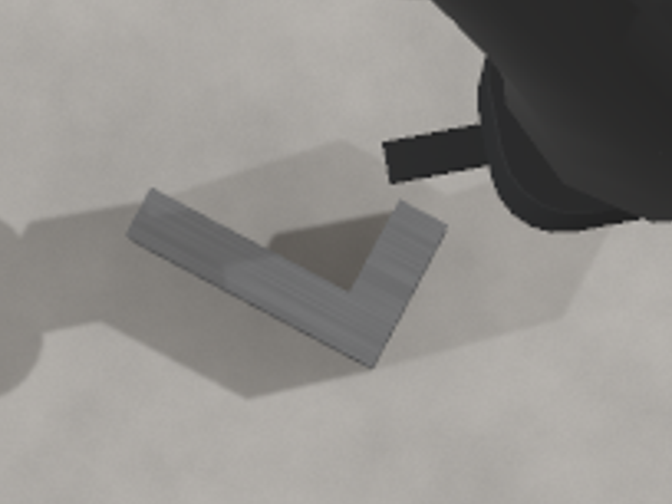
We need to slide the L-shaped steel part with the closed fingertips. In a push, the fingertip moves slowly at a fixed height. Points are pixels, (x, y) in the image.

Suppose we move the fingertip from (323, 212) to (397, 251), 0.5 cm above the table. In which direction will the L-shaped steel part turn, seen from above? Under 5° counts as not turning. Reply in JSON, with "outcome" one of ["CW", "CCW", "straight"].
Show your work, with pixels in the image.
In the image, it goes mostly right.
The center of mass is at (301, 275).
The push's line passes above the center of mass.
Pushing right, above the center of mass, turns it clockwise.
Answer: {"outcome": "CW"}
